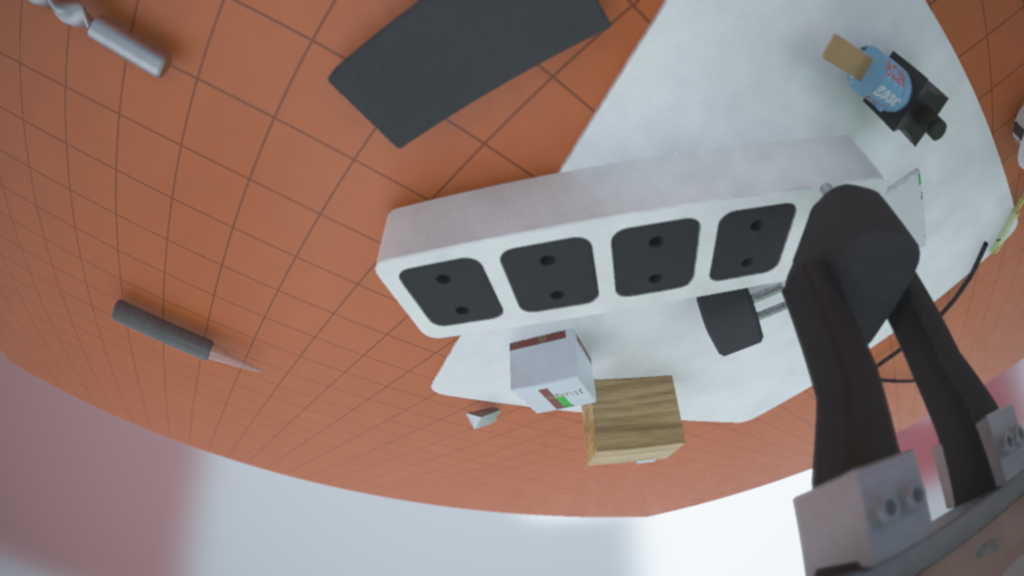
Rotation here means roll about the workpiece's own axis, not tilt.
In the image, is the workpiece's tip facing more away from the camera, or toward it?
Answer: away
